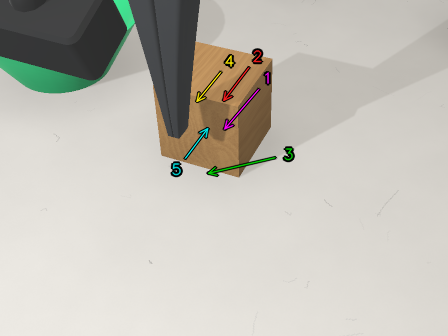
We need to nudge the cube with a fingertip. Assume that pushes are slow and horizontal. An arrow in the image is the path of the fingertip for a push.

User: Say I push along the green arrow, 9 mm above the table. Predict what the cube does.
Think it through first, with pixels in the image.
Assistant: The push goes from (275, 157) to (208, 173).
In the image, it goes mostly left.
The center of mass is at (216, 107). Projected to the push's height, it's at (217, 130).
The push's line passes below the center of mass.
Pushing left, below the center of mass, turns it clockwise.
Answer: It slides, and turns clockwise by about 30° (seen from above).
